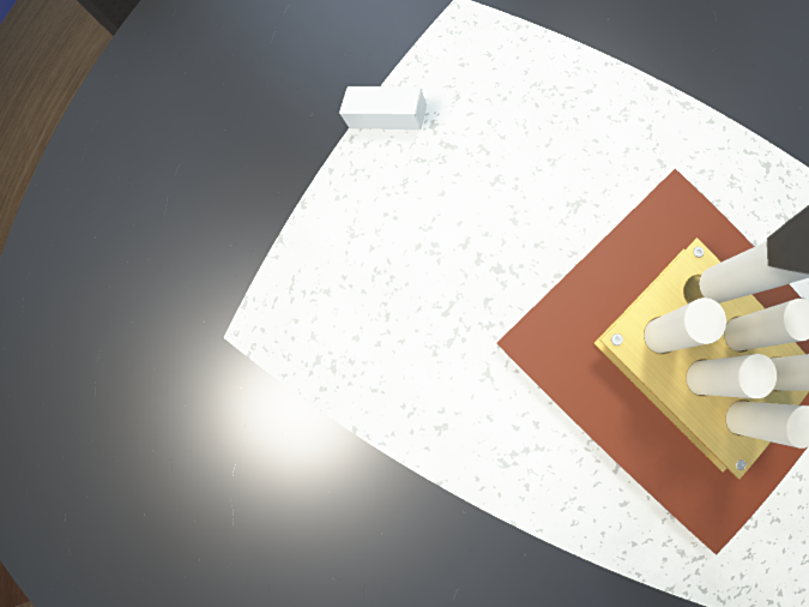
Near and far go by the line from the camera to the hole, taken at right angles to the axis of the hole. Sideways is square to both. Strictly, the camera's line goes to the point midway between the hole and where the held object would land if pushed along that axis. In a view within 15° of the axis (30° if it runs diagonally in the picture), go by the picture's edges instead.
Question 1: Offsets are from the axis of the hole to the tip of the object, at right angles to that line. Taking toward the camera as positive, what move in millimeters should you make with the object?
-1.2 mm
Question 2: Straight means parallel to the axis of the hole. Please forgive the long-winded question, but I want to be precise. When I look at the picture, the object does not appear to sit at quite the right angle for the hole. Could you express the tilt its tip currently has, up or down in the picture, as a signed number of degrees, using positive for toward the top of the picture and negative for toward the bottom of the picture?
+3°
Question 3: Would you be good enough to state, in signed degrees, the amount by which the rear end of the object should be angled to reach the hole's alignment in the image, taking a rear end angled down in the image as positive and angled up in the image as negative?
-3°
